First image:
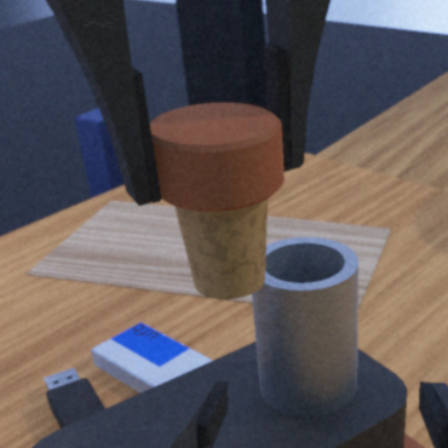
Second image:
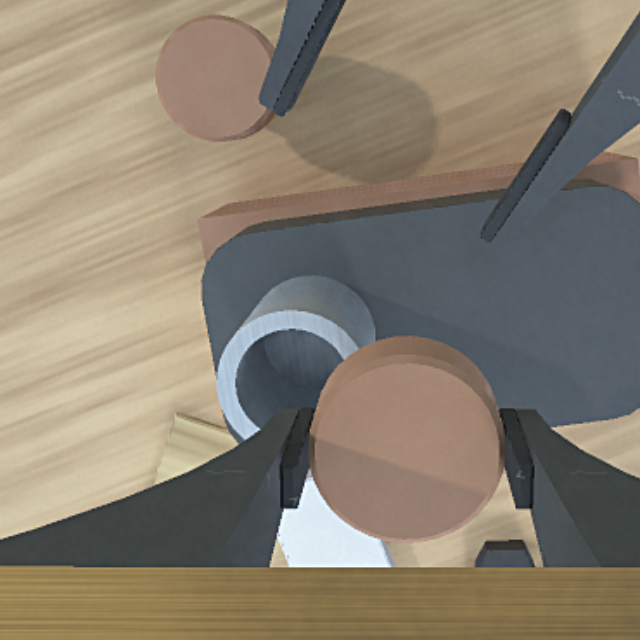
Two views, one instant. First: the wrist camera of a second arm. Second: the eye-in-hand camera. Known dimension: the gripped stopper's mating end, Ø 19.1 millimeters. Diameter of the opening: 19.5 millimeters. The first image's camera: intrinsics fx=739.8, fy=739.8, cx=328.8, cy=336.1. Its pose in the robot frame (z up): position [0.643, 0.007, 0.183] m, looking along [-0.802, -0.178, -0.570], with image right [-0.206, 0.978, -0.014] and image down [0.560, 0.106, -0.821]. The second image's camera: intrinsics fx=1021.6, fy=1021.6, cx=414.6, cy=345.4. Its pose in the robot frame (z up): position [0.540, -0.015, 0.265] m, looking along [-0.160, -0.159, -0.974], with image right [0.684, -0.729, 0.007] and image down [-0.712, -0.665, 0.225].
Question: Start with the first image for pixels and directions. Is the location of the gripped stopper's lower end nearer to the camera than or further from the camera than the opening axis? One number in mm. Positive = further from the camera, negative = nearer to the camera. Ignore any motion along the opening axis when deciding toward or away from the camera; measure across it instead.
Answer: -8.9

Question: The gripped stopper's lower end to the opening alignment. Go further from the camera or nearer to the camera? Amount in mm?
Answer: Further, 8.9 mm

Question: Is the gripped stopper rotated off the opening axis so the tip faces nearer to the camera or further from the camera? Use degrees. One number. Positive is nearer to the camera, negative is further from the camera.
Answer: 0

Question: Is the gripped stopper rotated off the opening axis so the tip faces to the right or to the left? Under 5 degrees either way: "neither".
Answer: neither

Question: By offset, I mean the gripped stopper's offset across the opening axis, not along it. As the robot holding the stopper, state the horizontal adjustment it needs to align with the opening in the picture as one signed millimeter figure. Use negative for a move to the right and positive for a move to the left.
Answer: -17.3 mm
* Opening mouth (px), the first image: [303, 262]
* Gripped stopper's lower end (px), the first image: [229, 280]
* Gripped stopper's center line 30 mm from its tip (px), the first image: [216, 151]
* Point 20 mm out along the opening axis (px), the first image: [300, 182]
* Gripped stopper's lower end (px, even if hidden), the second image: [407, 383]
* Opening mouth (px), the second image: [292, 385]
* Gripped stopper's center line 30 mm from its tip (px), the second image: [407, 439]
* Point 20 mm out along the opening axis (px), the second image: [278, 419]
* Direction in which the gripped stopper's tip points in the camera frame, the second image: [-0.01, -0.22, 0.97]
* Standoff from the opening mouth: 1.3 mm
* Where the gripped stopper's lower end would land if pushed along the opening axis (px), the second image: [407, 381]
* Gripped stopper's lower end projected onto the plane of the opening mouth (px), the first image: [230, 286]
